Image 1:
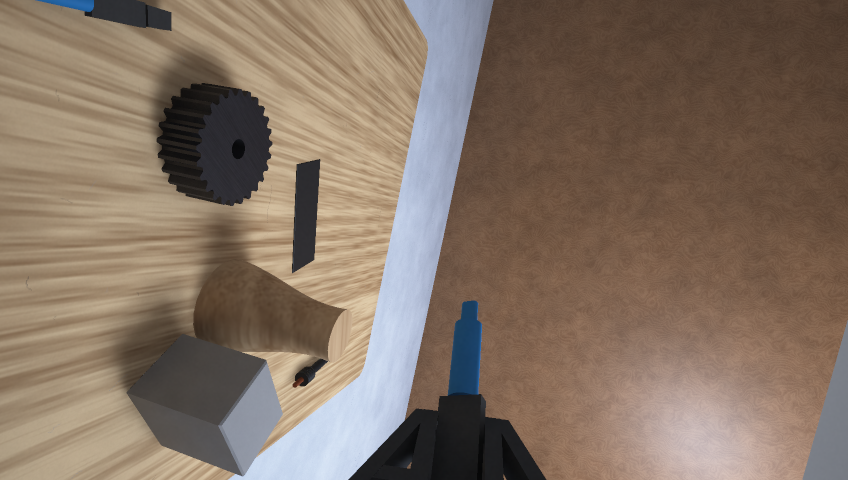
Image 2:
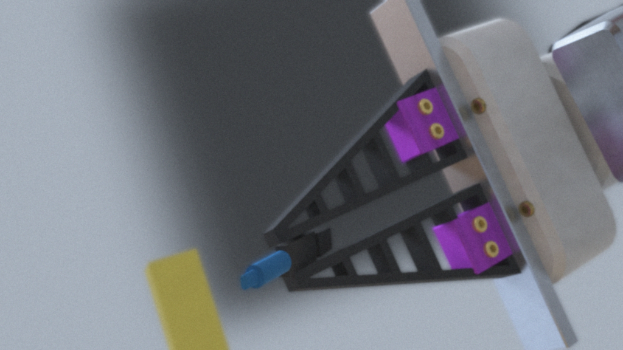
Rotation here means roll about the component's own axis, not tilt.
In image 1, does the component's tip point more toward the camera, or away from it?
away
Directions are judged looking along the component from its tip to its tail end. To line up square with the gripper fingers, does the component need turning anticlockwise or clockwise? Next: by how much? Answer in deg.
21° anticlockwise
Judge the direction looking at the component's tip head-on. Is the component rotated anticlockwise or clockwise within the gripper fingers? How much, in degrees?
21° clockwise
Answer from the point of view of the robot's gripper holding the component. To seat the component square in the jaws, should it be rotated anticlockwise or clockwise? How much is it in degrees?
21° clockwise
